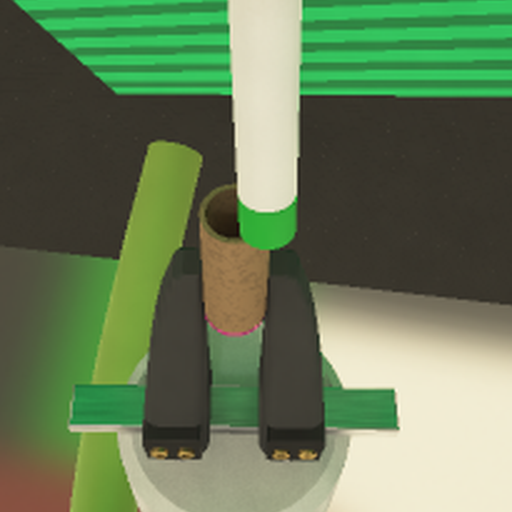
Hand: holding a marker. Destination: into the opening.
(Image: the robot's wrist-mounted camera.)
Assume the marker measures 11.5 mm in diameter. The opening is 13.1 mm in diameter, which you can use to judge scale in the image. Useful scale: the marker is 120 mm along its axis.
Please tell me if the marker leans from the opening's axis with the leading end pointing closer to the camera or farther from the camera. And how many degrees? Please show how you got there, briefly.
If it were straight, the marker would be seen about 34° from end-on
It's seen about 41° from end-on
Its tail end leans 41 - 34 = 7° farther from the camera, so its leading end points closer to the camera
Answer: 7 deg closer
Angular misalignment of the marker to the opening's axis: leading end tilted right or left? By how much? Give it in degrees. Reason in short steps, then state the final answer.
Leading end at [267, 231]
50 mm back along its center line: [265, 25]
If it were straight, that would be at [279, 50]
The difference has a component of 14.3 px left
At about 6.39 px/mm, that's 14.3 / 6.39 = 2.2 mm
Its tail end leans asin(2.2 / 50) = 3° that way, so its leading end points right
Answer: 3 deg right
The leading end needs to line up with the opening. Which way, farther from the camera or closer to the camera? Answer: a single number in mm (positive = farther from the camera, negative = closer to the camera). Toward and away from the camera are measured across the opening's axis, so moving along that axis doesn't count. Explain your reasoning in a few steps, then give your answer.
Leading end at [267, 231], opening at [235, 213]
Gap along the axis ≈ 3.6 mm
Pushed straight in, it lands at [267, 241]
Its miss has a component of 26.8 px closer to the camera
Scale that way ≈ 3.94 px/mm
Offset = 26.8 / 3.94 = 6.8 mm
Answer: 6.8
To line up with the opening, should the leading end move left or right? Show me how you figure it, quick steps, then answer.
Leading end at [267, 231], opening at [235, 213]
Gap along the axis ≈ 3.6 mm
Pushed straight in, it lands at [267, 241]
Its miss has a component of 32.3 px right
Scale that way ≈ 4.75 px/mm
Offset = 32.3 / 4.75 = 6.8 mm
Answer: left
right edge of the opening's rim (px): [266, 214]
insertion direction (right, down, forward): [-0.02, 0.60, 0.80]
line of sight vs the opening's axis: 35 deg
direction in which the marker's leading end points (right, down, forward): [0.02, 0.70, 0.72]
